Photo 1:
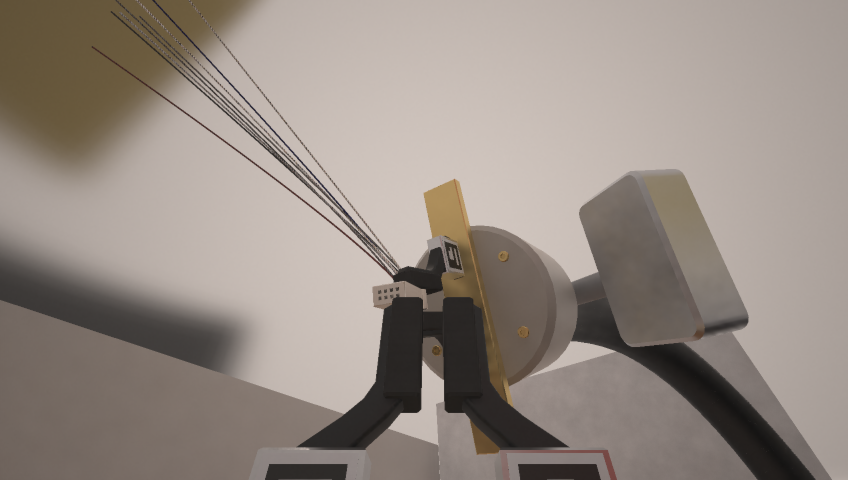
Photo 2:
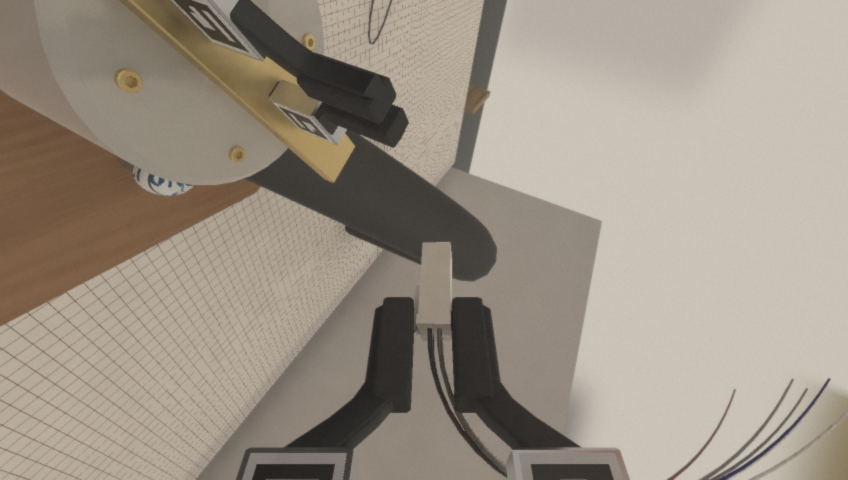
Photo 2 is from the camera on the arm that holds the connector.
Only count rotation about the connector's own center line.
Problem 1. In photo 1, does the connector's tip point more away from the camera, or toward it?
toward
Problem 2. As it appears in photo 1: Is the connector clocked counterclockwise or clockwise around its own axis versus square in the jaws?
clockwise
